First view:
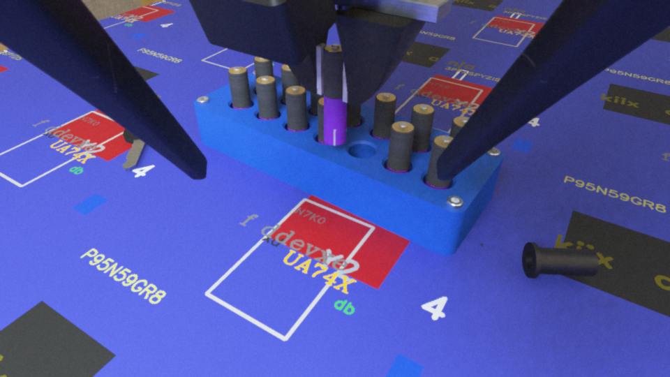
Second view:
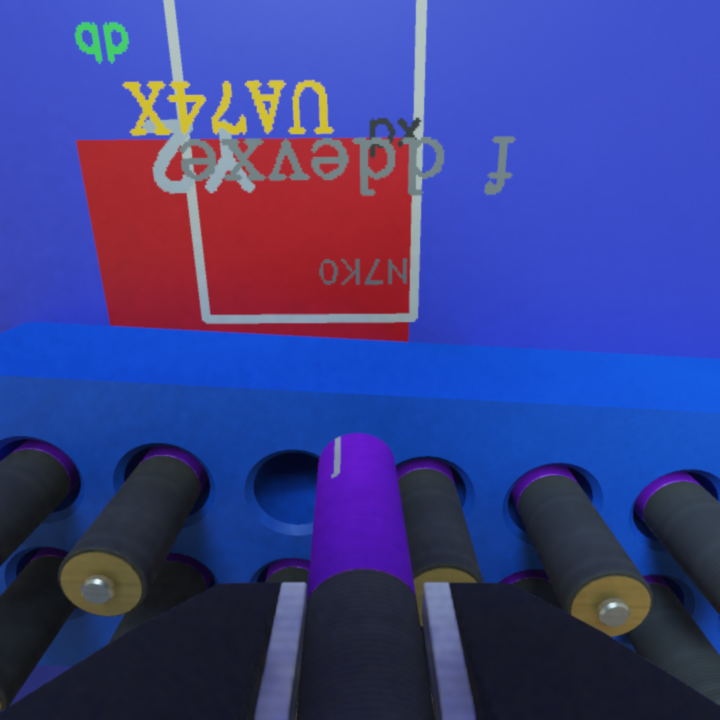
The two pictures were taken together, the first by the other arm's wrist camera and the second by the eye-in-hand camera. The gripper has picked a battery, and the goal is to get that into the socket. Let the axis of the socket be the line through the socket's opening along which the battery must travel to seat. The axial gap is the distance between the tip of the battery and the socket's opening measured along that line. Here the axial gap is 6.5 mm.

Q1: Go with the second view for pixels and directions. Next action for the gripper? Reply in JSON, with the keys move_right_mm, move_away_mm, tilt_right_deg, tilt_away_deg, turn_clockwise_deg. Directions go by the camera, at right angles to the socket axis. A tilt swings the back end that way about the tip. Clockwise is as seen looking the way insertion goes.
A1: {"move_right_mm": -8.3, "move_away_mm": 10.7, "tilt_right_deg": -2, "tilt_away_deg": -3, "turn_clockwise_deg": 0}
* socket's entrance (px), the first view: [362, 149]
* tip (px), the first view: [335, 140]
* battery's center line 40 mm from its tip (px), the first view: [335, 57]
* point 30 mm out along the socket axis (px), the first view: [365, 93]
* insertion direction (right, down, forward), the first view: [-0.01, 0.78, 0.62]
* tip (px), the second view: [356, 464]
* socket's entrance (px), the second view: [295, 493]
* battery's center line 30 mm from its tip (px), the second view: [364, 679]
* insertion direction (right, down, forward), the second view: [0.00, -0.33, 0.94]
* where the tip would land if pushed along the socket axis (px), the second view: [357, 440]
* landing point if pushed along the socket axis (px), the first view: [334, 152]
